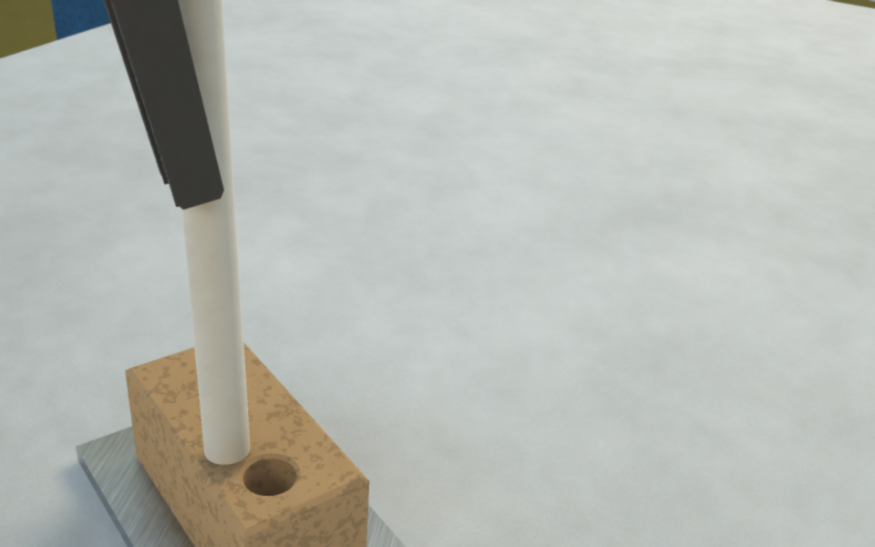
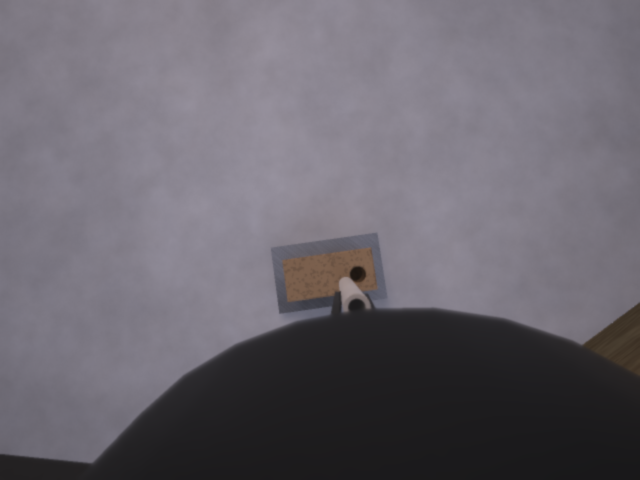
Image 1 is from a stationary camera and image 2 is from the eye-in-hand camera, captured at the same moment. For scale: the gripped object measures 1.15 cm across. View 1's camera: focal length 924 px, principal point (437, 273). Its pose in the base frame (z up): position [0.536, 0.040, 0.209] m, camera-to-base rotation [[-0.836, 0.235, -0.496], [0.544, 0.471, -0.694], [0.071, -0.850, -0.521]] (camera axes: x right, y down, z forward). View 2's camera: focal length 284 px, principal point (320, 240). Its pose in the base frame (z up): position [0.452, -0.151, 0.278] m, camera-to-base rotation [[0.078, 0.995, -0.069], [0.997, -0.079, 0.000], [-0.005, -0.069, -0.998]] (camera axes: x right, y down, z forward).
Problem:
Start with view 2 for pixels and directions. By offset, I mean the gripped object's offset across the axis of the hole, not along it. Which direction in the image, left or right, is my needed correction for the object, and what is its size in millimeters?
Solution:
Right, 10.4 mm
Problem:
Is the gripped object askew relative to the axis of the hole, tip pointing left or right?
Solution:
Right
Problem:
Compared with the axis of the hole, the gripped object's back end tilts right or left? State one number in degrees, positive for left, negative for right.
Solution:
3
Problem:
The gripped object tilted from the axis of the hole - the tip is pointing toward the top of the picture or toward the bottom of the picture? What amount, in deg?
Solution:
0°
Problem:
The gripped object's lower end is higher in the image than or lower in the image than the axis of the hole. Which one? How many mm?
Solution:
Lower, 7.6 mm
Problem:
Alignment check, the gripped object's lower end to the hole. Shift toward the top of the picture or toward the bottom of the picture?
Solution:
Up
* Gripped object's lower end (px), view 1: (227, 449)
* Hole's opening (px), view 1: (269, 474)
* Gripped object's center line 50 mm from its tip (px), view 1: (214, 280)
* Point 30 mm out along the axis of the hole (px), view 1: (266, 380)
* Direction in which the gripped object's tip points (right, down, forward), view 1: [-0.05, 0.87, 0.49]
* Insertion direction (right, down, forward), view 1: [-0.07, 0.85, 0.52]
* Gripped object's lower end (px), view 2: (345, 284)
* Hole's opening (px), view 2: (358, 274)
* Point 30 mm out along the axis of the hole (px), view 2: (363, 276)
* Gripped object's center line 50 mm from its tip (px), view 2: (348, 290)
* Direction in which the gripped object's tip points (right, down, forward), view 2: [0.05, 0.07, 1.00]
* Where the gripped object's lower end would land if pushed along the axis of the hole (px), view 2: (345, 283)
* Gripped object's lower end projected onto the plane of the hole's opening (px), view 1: (227, 456)
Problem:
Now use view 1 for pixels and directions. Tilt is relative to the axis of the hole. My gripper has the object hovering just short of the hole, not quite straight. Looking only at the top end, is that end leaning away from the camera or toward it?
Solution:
Away from the camera.
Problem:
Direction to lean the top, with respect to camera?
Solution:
Toward the camera.
